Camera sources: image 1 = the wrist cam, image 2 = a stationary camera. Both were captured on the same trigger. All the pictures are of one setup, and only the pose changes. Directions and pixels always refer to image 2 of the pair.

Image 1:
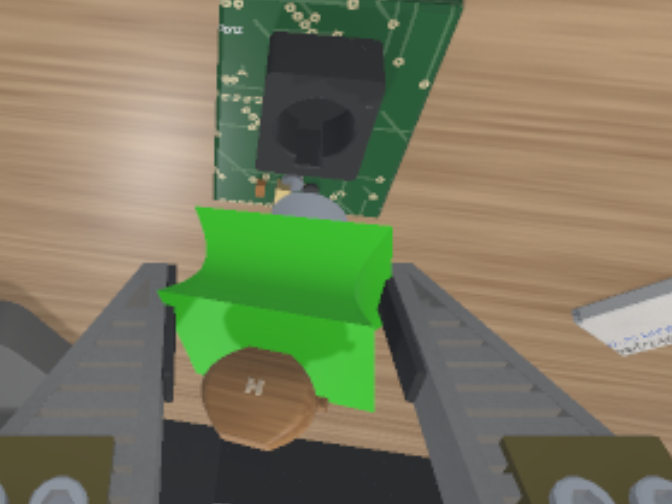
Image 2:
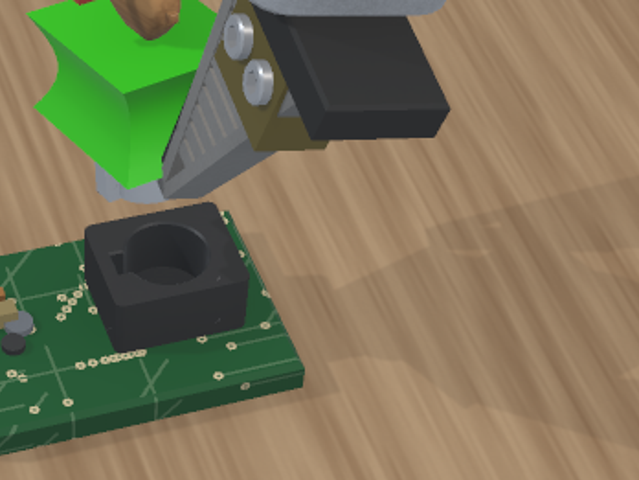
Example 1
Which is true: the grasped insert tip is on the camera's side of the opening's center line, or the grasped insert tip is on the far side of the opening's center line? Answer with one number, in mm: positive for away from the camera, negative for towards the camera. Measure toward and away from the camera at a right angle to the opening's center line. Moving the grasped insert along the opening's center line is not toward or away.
-1.6
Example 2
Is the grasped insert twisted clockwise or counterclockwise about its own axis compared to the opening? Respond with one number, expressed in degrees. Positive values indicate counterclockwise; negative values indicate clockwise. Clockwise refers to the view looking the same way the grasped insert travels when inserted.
14
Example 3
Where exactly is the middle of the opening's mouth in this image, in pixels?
(166,252)
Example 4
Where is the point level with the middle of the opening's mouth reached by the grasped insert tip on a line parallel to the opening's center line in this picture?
(145,258)
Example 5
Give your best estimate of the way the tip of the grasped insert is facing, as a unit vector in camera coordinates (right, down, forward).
[0.01, 0.69, 0.73]

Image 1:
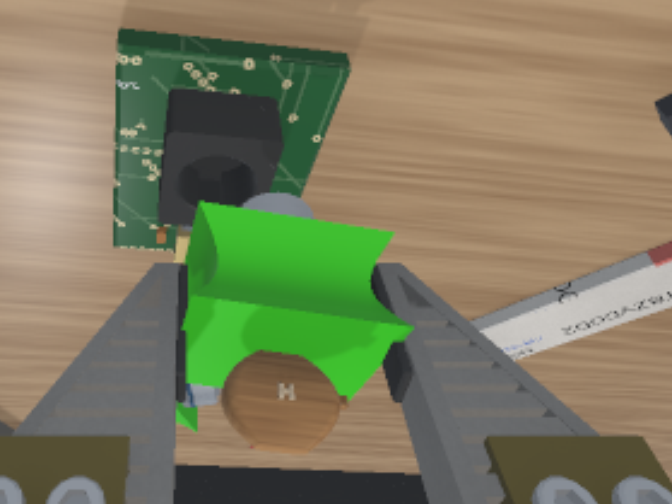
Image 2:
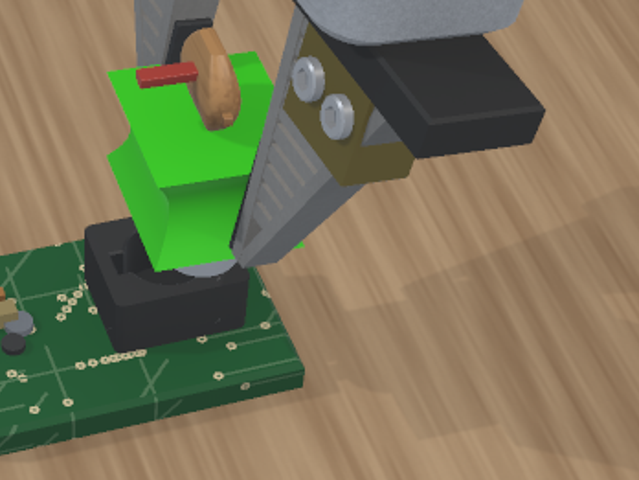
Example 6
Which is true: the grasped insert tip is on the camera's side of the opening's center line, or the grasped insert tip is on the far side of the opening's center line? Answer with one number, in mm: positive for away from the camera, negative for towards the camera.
-7.9
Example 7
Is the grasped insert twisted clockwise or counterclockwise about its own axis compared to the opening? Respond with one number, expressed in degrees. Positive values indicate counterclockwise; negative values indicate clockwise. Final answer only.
-2
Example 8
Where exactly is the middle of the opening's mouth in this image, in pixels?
(166,252)
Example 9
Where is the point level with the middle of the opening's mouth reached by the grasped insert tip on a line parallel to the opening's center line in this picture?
(198,288)
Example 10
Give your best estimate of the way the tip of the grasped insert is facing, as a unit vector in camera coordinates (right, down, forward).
[-0.05, 0.60, 0.80]

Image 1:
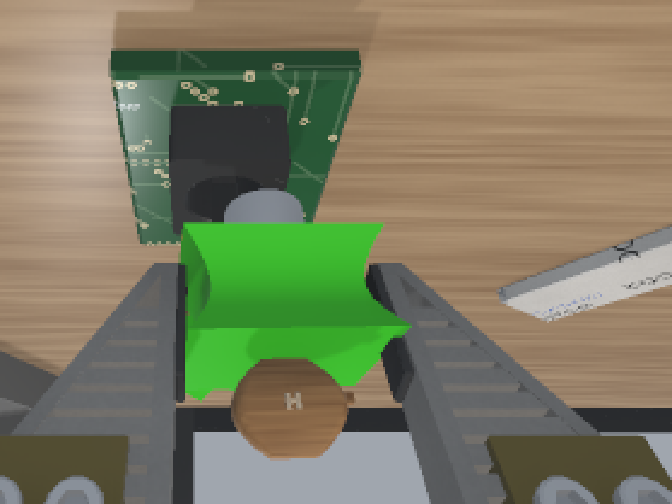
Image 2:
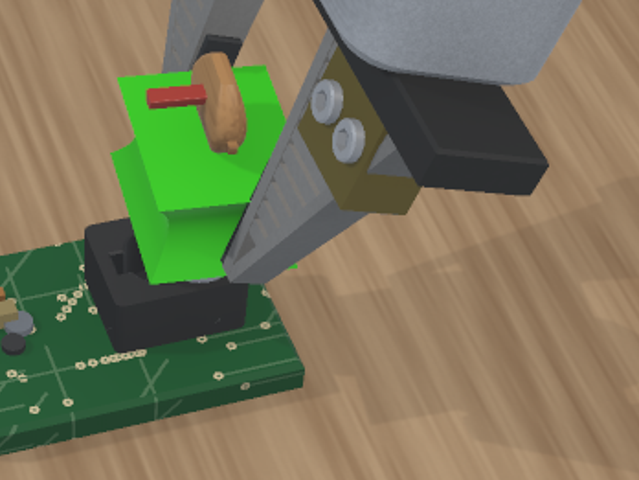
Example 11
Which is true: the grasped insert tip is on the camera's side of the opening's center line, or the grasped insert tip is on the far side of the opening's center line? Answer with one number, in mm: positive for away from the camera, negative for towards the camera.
-4.2
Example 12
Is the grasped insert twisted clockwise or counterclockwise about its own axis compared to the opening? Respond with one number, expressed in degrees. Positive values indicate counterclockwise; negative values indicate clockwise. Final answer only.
-5
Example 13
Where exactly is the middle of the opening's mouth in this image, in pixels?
(166,252)
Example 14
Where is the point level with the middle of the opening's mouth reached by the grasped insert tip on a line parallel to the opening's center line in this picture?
(195,272)
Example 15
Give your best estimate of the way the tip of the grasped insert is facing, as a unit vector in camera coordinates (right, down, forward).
[-0.11, 0.51, 0.85]

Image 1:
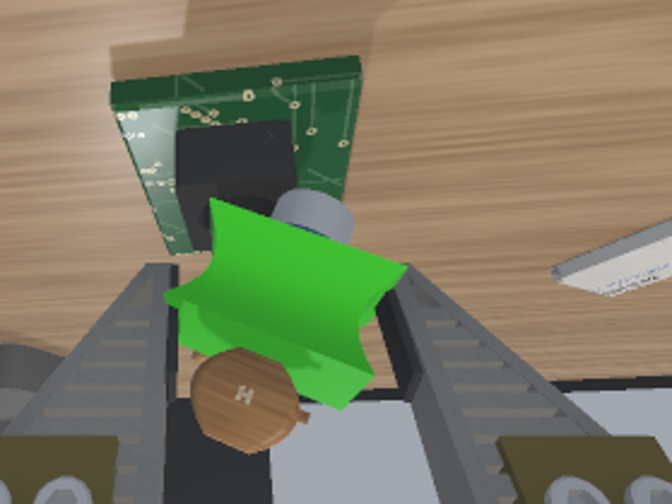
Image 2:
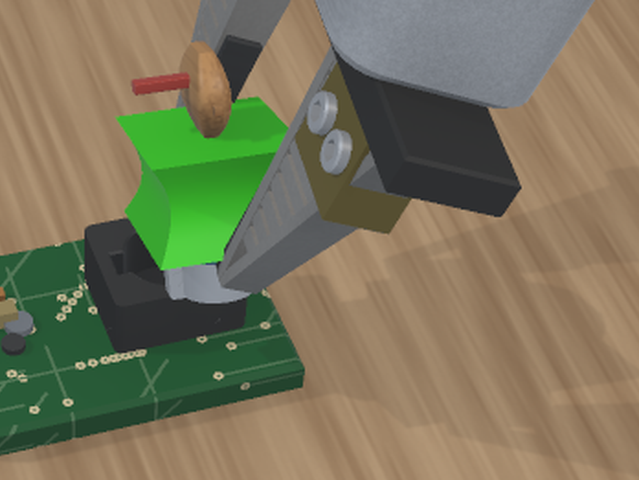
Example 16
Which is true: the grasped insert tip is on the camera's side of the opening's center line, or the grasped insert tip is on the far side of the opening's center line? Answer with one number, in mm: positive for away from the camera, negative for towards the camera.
-10.1
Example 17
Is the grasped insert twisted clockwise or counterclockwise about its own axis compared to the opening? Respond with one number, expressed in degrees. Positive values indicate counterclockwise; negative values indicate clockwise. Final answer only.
-5
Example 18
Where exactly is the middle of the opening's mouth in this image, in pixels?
(166,252)
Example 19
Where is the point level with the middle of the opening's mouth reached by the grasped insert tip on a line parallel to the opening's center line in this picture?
(217,300)
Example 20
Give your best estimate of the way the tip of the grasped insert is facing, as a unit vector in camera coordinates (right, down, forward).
[0.07, 0.83, 0.55]
